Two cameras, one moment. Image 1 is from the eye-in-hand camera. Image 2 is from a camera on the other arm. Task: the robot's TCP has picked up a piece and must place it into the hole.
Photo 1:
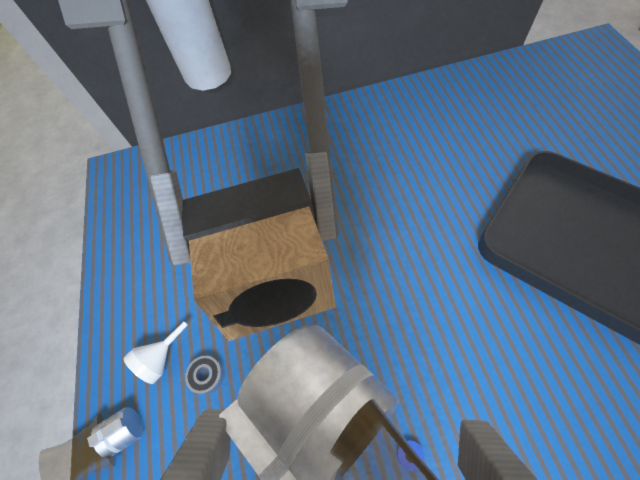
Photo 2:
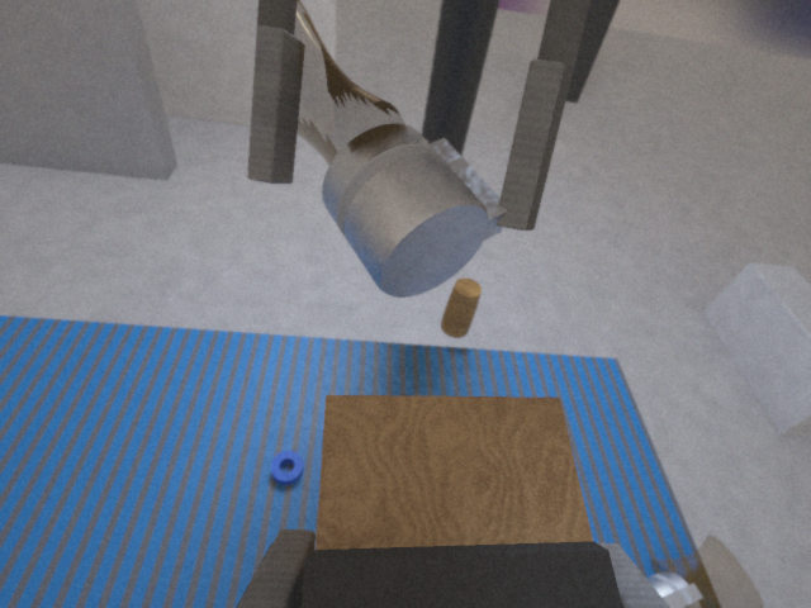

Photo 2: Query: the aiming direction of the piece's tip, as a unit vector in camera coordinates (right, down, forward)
[0.50, 0.75, -0.44]

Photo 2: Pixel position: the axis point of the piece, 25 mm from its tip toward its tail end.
(383, 185)

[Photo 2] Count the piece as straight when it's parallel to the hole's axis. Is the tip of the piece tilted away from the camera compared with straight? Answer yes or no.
yes

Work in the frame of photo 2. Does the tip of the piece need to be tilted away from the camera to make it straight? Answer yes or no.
no

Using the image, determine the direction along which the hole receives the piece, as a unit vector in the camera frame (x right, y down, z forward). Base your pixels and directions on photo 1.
[-0.28, -0.75, 0.59]

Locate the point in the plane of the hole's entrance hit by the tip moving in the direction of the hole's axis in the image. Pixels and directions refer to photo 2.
(448, 385)

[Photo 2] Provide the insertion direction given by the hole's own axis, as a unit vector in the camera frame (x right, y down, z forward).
[0.04, 0.84, -0.55]

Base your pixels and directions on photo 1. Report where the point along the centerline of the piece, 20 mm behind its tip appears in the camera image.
(334, 423)

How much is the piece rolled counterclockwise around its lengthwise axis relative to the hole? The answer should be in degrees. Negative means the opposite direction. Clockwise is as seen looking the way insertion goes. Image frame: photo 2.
-8

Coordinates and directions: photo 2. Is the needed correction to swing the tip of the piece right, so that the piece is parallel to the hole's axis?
no

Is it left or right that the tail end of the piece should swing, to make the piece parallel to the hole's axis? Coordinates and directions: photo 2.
right

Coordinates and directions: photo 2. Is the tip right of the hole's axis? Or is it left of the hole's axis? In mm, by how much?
4.4 mm right

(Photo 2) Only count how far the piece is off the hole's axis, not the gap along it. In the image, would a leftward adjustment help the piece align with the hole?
Yes

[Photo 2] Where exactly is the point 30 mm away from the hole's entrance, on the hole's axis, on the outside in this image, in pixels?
(423, 315)

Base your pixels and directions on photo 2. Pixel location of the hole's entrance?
(430, 425)

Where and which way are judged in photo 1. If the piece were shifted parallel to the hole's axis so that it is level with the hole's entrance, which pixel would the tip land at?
(260, 272)

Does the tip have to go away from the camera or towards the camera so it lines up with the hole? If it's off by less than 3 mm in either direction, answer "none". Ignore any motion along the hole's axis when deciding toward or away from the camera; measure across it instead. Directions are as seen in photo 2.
away

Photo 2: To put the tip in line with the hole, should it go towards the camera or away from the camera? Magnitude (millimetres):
22.9 mm away

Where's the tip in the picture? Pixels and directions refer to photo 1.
(281, 366)

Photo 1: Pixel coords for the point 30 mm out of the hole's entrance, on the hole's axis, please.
(292, 383)

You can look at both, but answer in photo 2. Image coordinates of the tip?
(436, 255)

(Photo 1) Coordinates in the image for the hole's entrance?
(273, 304)

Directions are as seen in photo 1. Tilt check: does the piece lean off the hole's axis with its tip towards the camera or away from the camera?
away
